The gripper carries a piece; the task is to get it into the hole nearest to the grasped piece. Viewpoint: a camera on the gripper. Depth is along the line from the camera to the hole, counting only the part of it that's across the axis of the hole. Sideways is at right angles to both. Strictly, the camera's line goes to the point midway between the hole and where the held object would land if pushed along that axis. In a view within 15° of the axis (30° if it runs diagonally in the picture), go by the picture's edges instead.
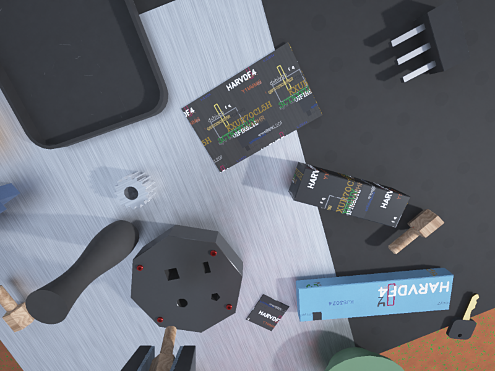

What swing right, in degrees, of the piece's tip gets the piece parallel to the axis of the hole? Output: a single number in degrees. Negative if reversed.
7

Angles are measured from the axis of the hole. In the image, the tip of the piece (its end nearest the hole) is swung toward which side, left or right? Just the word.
left

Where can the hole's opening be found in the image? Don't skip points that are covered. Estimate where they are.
(182, 303)

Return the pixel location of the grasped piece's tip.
(171, 328)

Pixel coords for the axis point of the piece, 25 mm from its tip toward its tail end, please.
(164, 362)

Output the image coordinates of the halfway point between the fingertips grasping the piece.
(167, 362)

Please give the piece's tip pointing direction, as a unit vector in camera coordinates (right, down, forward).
[-0.13, -0.28, 0.95]

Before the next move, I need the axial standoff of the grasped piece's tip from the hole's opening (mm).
24.6 mm

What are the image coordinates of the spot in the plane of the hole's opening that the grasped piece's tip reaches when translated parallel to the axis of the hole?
(180, 303)

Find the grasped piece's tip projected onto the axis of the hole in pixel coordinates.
(173, 328)
